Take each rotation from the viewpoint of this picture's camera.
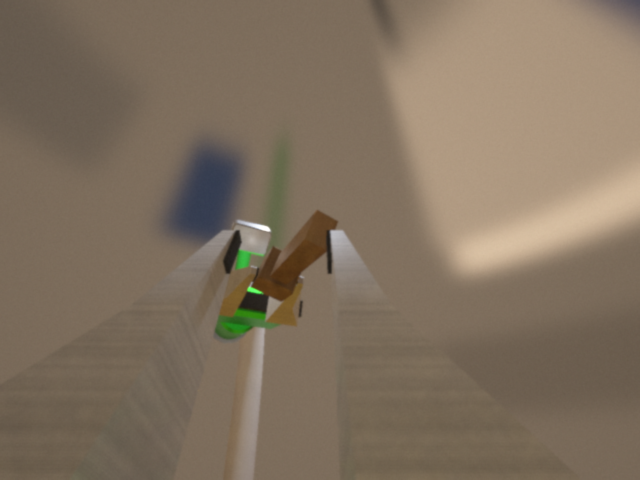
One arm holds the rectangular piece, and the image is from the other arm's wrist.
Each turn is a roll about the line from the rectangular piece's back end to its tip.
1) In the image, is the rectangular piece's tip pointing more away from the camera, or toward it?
toward

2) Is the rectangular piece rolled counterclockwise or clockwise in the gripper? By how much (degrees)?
14.8° clockwise
